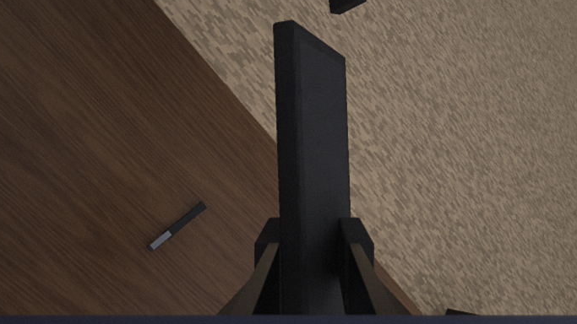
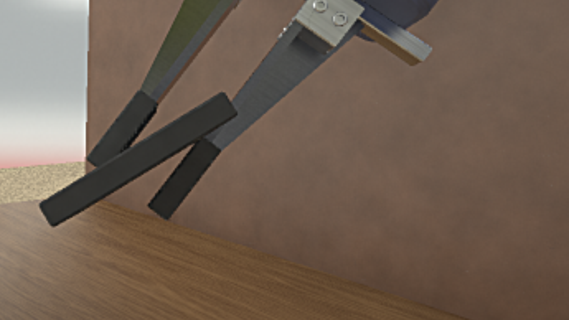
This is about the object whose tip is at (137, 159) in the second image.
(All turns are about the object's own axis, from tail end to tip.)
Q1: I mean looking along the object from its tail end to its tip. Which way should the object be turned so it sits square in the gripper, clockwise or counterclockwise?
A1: clockwise
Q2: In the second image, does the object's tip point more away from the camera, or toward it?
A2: toward
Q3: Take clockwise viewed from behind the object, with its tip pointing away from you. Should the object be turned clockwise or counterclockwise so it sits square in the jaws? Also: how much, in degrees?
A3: clockwise, 21°
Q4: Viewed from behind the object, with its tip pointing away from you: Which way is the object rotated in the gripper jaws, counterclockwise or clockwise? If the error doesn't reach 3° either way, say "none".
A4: counterclockwise
